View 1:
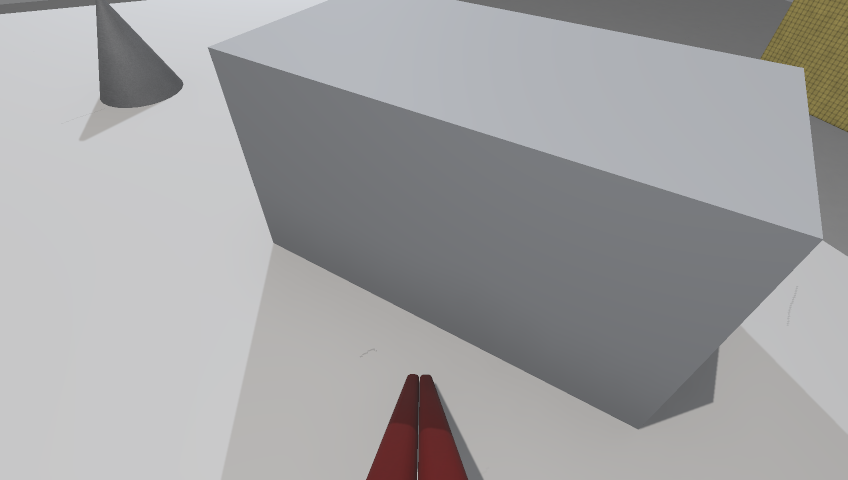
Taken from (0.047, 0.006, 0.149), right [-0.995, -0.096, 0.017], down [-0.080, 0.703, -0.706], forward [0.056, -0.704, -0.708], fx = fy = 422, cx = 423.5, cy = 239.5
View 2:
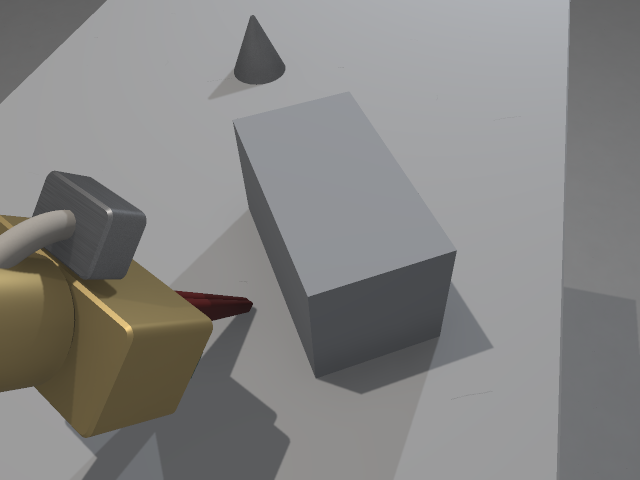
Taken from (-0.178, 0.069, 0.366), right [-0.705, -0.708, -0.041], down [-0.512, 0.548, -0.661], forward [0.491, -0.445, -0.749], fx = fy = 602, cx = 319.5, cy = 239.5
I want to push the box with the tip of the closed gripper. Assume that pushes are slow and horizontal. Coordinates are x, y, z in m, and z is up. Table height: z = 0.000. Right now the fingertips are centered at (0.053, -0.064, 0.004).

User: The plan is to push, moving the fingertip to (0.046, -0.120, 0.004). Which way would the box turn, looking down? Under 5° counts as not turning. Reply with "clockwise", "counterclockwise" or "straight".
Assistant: clockwise
